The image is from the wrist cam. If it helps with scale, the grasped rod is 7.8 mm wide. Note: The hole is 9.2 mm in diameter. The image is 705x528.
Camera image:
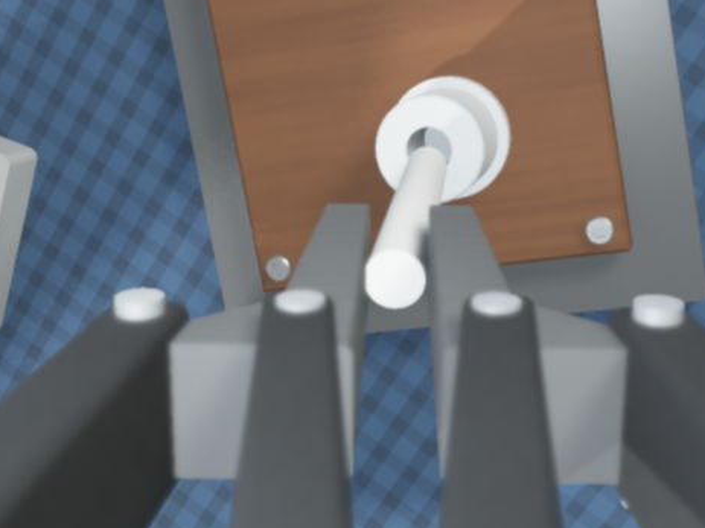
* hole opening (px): [428, 150]
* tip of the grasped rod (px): [426, 166]
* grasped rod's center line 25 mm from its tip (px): [418, 196]
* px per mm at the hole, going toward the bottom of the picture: 5.1
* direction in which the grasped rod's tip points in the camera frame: [0.09, -0.23, 0.97]
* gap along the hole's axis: 1.8 mm
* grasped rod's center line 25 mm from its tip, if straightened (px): [393, 189]
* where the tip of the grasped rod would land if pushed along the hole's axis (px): [429, 165]
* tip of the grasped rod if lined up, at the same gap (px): [426, 151]
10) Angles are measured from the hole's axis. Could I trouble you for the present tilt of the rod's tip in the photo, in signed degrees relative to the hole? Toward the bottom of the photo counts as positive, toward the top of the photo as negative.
-2.4°
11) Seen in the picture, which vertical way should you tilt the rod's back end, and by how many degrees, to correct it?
Up, 2.4°
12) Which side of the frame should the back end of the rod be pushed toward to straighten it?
Left
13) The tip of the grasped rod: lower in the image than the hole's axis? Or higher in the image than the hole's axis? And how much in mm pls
3.0 mm lower
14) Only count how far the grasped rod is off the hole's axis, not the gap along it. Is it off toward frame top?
No
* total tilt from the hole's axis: 10.3 degrees
